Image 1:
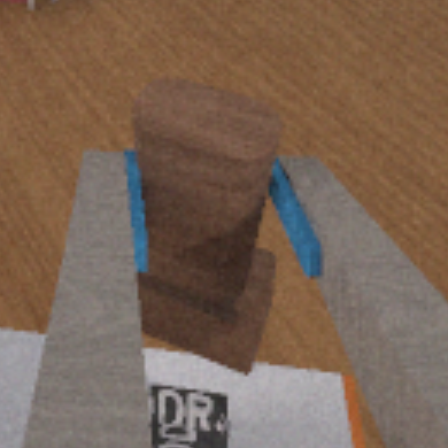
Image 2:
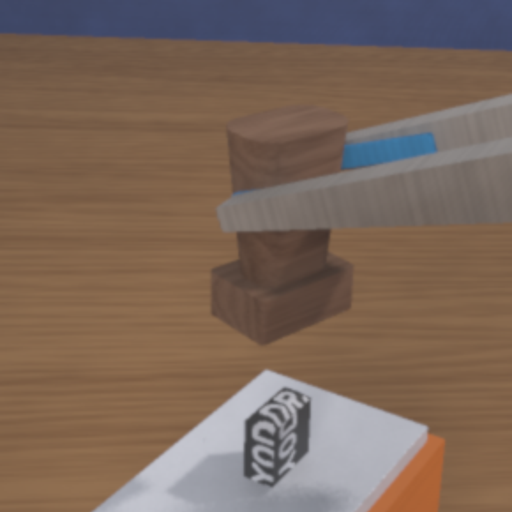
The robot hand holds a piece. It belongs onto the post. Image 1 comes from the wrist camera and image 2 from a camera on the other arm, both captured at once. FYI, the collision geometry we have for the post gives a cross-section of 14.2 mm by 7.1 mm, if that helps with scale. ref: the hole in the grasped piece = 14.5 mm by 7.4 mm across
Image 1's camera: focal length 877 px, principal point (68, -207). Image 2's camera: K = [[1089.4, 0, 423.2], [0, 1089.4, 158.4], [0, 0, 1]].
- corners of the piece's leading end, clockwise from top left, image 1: (146, 250), (274, 297), (249, 378), (111, 321)
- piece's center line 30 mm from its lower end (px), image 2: (286, 171)
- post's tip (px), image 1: (188, 400)
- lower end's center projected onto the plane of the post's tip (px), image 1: (188, 400)
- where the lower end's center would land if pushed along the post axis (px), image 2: (278, 401)
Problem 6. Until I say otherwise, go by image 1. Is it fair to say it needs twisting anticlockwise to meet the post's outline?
Yes
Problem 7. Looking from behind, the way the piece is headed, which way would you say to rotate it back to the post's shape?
Counterclockwise.
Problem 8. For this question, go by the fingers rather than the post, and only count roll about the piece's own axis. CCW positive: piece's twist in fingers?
-23°
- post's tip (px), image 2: (278, 401)
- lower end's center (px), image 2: (282, 311)
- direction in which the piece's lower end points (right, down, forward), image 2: [-0.08, 0.93, 0.36]
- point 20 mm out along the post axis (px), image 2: (281, 316)
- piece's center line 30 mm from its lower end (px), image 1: (203, 166)
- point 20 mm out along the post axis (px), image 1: (193, 315)
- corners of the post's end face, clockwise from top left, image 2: (257, 411), (285, 386), (299, 392), (271, 417)
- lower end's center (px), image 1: (194, 309)
